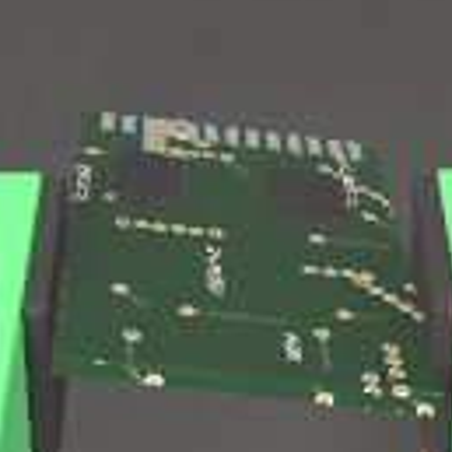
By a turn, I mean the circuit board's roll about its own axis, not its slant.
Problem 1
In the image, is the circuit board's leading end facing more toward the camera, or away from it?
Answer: Away

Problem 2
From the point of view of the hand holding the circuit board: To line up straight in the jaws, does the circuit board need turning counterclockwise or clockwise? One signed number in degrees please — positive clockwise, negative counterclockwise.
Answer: -9
